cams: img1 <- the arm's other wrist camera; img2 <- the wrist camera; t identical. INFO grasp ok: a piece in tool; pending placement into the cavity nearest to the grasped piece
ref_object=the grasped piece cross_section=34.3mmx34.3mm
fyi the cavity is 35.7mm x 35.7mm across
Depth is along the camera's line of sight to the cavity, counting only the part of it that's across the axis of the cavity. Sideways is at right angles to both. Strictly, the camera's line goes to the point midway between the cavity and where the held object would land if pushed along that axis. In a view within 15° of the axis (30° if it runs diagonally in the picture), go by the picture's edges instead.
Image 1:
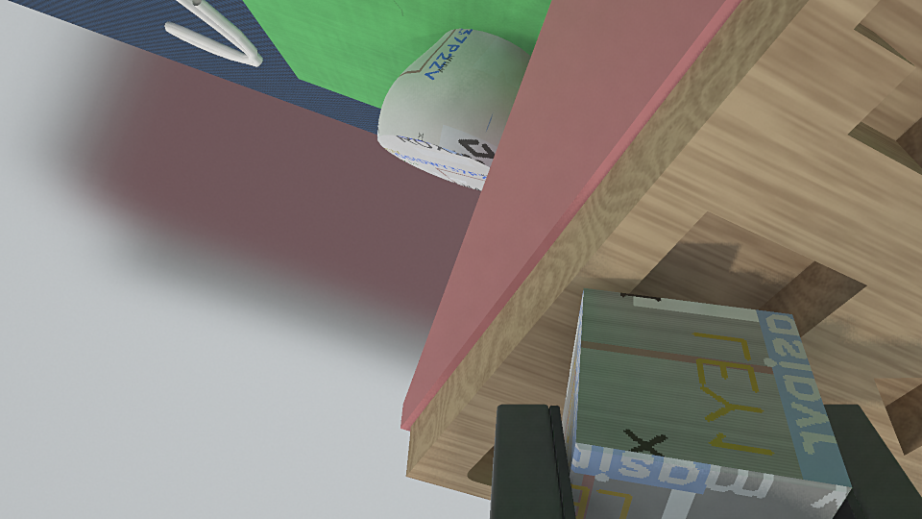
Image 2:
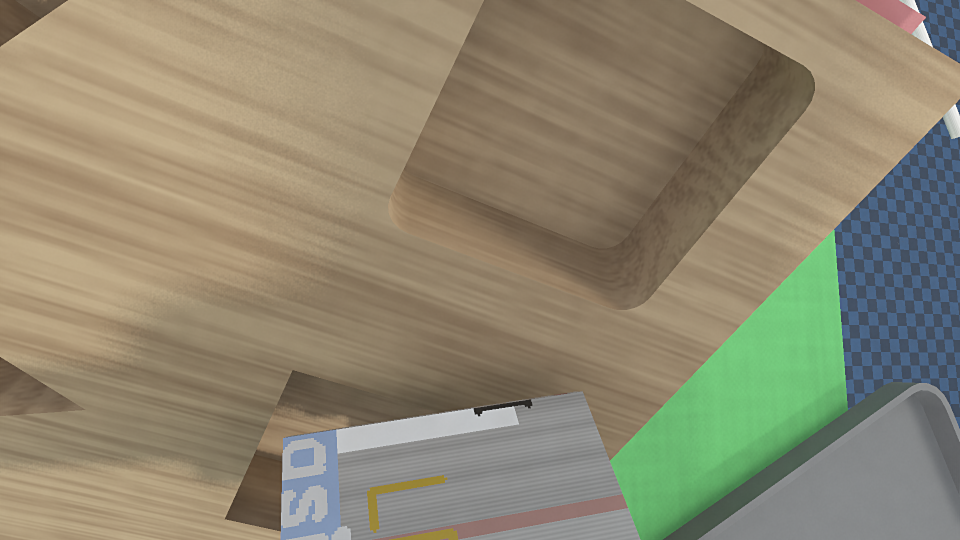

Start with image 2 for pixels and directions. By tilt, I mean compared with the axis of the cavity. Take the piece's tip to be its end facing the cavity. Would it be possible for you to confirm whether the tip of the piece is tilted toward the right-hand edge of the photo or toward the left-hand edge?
It is tilted toward the left-hand edge.
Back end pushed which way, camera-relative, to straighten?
Toward the camera.
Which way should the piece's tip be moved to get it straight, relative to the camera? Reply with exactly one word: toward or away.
away
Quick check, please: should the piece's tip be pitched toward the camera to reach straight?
No
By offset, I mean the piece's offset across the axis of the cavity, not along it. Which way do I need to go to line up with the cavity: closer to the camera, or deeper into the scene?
Deeper into the scene.
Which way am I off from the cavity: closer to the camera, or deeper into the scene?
Closer to the camera.
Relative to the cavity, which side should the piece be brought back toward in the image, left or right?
Left
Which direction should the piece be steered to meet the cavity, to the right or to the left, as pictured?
It should be steered to the left.
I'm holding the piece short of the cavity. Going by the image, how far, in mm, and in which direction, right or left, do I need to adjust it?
8.9 mm, left
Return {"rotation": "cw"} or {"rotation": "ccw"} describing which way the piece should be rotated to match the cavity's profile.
{"rotation": "cw"}
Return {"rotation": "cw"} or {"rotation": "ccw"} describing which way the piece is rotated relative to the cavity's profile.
{"rotation": "ccw"}
